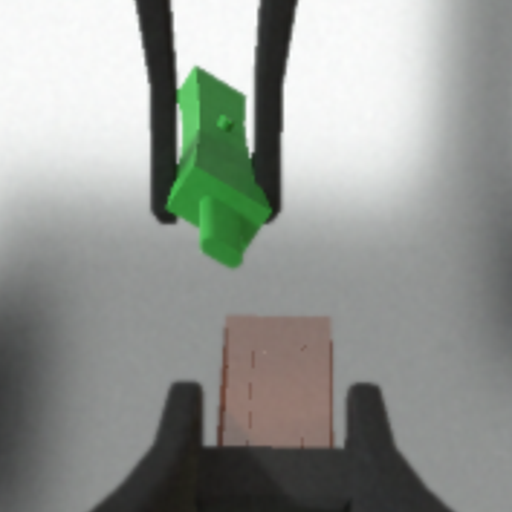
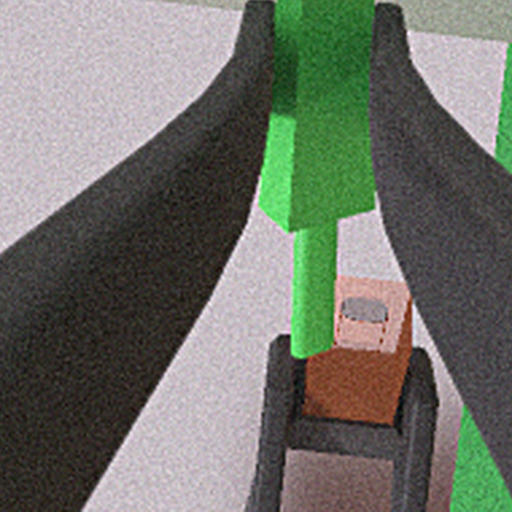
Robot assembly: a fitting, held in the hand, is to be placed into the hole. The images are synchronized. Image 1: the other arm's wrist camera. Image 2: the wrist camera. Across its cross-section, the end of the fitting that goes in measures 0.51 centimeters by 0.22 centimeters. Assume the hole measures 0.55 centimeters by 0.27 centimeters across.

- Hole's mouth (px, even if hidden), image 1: (278, 342)
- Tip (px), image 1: (221, 252)
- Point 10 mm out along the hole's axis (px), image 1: (280, 275)
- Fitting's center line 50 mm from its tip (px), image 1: (214, 146)
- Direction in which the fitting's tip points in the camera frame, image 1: [0.07, 0.26, -0.96]
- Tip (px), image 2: (312, 348)
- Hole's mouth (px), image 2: (365, 309)
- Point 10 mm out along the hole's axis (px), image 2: (376, 259)
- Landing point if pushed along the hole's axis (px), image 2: (307, 372)
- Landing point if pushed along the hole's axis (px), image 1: (218, 286)
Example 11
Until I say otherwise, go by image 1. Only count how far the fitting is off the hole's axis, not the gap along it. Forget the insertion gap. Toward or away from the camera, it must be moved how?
Away from the camera
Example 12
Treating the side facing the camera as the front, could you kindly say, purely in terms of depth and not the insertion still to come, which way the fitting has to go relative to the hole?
Toward the back
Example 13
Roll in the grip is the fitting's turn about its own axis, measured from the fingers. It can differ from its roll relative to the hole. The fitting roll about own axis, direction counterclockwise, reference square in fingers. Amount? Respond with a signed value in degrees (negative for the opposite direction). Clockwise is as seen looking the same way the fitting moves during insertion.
32.0
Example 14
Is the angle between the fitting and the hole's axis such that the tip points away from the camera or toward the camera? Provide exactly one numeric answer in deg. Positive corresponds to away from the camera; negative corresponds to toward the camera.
-26.5
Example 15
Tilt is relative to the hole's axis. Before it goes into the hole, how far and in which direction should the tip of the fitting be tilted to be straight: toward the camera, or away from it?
26.5° away from the camera
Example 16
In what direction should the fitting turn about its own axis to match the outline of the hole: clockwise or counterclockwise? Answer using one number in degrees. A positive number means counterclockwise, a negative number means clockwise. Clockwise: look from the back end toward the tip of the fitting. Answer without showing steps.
-33.4
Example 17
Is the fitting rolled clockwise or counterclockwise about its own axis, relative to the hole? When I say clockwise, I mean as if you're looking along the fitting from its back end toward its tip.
Counterclockwise
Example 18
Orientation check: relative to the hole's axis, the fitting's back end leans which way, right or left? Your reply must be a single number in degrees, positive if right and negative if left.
-3.5
